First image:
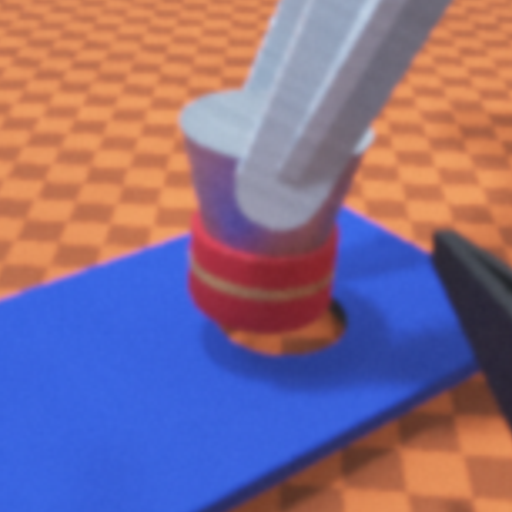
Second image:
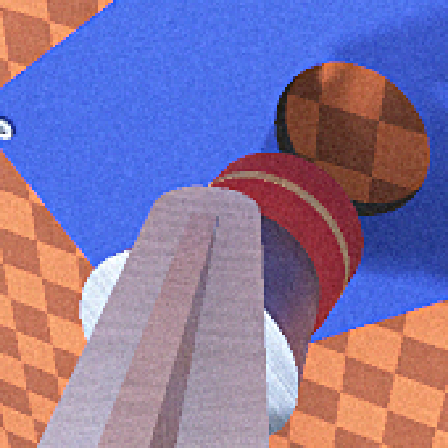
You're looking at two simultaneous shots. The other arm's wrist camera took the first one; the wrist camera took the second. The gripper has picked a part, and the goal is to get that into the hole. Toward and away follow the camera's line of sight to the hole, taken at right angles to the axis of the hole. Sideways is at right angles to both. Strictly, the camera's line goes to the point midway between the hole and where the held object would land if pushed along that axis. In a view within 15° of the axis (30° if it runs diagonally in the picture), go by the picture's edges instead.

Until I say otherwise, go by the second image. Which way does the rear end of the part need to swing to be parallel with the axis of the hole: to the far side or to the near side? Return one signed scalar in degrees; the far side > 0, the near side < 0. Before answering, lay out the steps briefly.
If it were straight, the part would be seen about 42° from end-on
It's seen about 40° from end-on
Its rear end leans 42 - 40 = 2° to the near side, so its leading end points to the far side
Answer: 2
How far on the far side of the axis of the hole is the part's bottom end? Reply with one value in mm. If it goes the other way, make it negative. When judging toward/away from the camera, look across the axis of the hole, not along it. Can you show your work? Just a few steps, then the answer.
The second image: leading end at (288, 224), hole at (349, 142)
The first image: leading end at (258, 295), hole at (280, 315)
Let g be the gap along the axis, d the offset away from the second image's camera, and s the offset to the right in the second image
s ≈ 0.8 mm
In the second image it looks 14.6 mm out along the axis: 0.59 g + 0.81 d = 14.6
In the first image it looks 2.9 mm out along the axis: 0.83 g - 0.5 d - 0.25 s = 2.9
Solving: g = 10.1 mm, d = 10.6 mm
Answer: 10.6
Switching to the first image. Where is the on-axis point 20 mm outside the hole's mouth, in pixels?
(288, 219)
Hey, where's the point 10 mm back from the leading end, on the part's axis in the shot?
(263, 243)
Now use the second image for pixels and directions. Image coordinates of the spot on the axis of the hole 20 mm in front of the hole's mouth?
(290, 212)
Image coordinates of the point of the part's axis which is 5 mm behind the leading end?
(274, 242)
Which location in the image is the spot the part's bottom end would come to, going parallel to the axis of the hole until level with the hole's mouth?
(317, 189)
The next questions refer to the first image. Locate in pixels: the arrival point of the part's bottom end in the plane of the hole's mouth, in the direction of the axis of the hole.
(255, 344)
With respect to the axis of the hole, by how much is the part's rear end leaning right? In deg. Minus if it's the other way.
2
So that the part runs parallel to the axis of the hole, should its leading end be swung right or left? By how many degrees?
2° right
